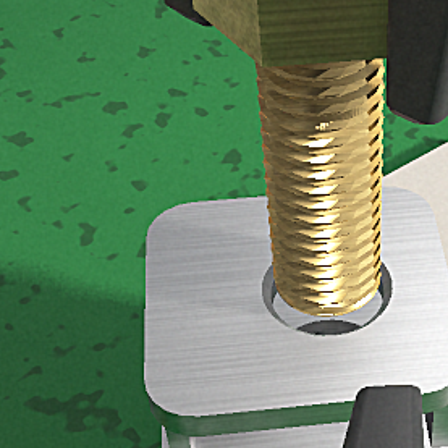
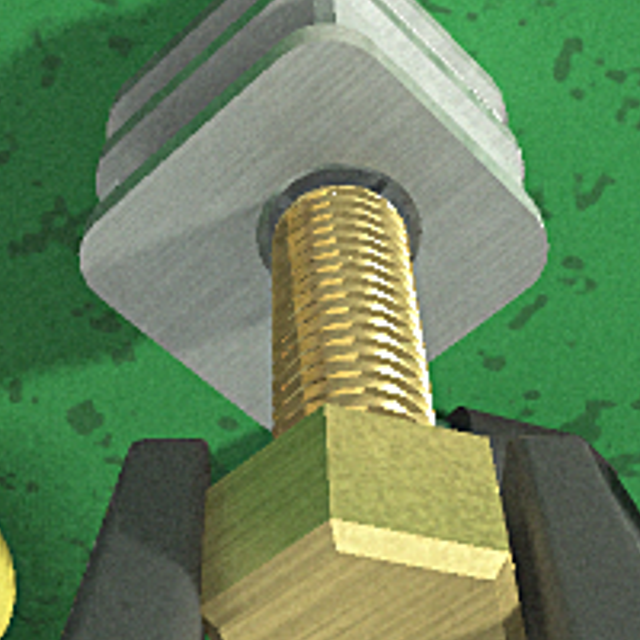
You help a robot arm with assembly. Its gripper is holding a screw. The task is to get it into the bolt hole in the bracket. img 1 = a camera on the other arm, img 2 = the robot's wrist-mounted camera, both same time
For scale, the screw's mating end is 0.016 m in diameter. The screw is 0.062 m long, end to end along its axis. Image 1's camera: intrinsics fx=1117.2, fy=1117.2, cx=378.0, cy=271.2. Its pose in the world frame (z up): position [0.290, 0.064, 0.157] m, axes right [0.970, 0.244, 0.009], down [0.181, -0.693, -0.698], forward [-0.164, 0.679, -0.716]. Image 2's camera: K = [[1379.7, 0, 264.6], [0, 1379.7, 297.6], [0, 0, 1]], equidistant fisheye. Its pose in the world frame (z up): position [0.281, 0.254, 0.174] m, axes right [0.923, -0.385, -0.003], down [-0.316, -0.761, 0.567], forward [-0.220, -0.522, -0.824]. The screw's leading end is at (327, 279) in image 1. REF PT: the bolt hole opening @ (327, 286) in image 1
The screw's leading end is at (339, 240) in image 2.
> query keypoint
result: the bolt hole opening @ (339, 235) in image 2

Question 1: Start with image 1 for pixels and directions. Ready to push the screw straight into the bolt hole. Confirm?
Yes. It's lined up and straight, so guide it straight in.
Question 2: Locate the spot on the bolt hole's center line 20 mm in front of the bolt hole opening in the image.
(323, 184)
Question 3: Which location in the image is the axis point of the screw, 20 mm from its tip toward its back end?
(323, 176)
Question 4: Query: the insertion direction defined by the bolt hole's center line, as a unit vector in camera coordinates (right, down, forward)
[-0.01, 0.70, 0.72]
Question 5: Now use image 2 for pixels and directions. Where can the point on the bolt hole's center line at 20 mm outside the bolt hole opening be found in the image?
(347, 336)
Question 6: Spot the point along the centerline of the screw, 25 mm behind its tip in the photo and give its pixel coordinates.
(350, 373)
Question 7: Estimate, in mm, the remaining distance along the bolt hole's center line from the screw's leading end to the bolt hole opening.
1.3 mm
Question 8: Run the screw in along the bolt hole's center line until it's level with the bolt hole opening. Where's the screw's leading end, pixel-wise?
(339, 234)
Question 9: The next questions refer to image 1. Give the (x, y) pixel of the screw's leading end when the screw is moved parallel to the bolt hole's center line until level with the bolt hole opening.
(327, 286)
